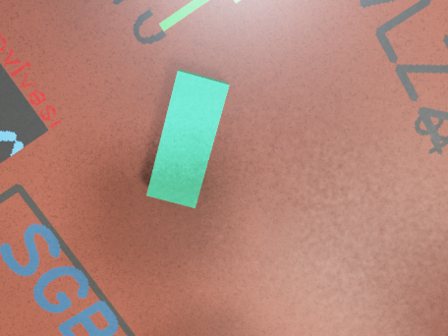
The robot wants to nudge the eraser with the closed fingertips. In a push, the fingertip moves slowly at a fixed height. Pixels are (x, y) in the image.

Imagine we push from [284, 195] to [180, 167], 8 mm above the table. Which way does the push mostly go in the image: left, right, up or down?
left

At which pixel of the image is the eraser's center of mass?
[187, 139]

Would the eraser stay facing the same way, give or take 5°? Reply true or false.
false
